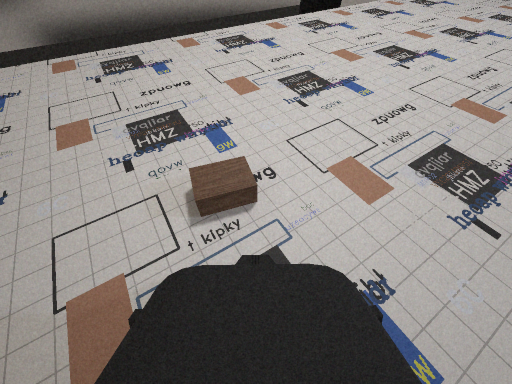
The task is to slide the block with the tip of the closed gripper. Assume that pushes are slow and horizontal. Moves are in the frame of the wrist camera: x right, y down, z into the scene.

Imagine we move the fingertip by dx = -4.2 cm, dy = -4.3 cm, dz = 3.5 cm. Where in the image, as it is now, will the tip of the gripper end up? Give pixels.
(201, 188)

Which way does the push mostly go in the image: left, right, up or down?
up

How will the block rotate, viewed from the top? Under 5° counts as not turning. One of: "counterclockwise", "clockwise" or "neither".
clockwise

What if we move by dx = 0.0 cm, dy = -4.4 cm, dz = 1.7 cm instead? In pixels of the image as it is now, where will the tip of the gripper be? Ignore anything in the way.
(255, 188)

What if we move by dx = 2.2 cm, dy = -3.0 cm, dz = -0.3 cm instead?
(293, 209)
